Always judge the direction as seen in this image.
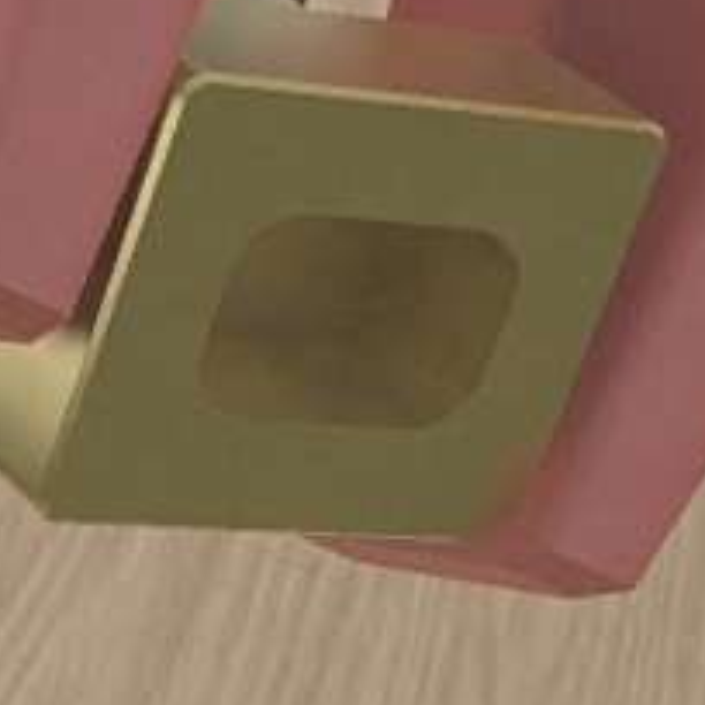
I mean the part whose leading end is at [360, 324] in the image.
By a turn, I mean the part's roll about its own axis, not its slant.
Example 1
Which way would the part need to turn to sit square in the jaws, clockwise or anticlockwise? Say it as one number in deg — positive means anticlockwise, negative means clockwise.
-17

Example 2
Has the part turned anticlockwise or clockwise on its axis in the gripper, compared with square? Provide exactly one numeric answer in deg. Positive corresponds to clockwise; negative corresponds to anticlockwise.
-17
